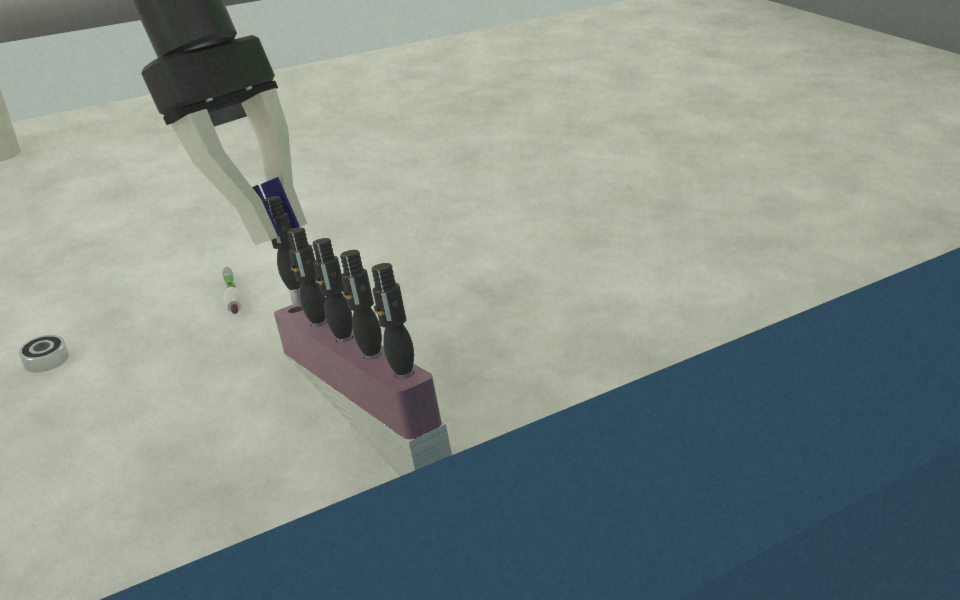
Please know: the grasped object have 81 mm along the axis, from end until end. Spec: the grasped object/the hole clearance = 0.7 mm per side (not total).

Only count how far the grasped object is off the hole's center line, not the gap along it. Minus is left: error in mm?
4 mm
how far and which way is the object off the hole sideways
4 mm right
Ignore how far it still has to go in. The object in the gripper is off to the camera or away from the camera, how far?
To the camera, 3 mm.
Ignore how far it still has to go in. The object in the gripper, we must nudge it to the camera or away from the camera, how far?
Away from the camera, 3 mm.
